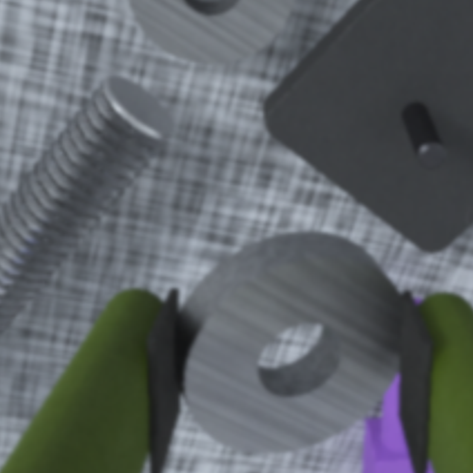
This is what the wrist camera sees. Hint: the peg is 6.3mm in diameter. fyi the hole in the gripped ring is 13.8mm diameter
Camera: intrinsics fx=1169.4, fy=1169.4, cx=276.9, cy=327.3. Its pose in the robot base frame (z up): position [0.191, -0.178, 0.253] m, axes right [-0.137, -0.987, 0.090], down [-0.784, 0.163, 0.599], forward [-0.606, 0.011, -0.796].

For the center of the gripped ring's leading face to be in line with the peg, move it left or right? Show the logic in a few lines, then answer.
Leading end at (282, 331), peg at (432, 157)
Gap along the axis ≈ 77.8 mm
Pushed straight on, it lands at (247, 108)
Its miss has a component of 163.9 px left
Scale that way ≈ 4.69 px/mm
Offset = 163.9 / 4.69 = 34.9 mm
Answer: Right
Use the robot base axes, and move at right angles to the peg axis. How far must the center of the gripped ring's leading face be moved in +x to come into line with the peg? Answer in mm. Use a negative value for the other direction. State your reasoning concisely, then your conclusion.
Move right ≈ 34.9 mm, along [0.14, -0.99, 0.00]
Move away from the camera ≈ 24.3 mm, along [-0.99, -0.14, 0.00]
x: 34.9 × 0.14 + 24.3 × -0.99 = -19.2 mm
Answer: -19.2
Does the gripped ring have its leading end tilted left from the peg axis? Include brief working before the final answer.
Leading end at (282, 331)
10 mm back along its center line: (305, 369)
If it were straight, that would be at (288, 371)
The difference has a component of 16.9 px right
At about 6.65 px/mm, that's 16.9 / 6.65 = 2.5 mm
Its back end leans asin(2.5 / 10) = 14° that way, so its leading end points left
Answer: Yes
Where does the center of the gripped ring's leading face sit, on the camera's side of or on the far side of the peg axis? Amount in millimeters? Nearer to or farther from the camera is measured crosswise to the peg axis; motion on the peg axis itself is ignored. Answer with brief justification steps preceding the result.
Leading end at (282, 331), peg at (432, 157)
Gap along the axis ≈ 77.8 mm
Pushed straight on, it lands at (247, 108)
Its miss has a component of 100.7 px towards the camera
Scale that way ≈ 4.14 px/mm
Offset = 100.7 / 4.14 = 24.3 mm
Answer: Camera's side, 24.3 mm
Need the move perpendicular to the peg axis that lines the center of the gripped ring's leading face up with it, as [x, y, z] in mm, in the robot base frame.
[-19.0, -38.1, 0.0]
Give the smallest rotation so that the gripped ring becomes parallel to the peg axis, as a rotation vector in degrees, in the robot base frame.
[-15, 2, 0]
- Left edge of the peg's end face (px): (421, 160)
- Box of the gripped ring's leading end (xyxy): [169, 230, 387, 423]
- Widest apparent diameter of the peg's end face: 24 px
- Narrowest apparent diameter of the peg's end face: 20 px
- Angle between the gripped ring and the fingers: 30°
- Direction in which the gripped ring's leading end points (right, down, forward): [-0.35, -0.56, 0.75]
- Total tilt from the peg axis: 15°
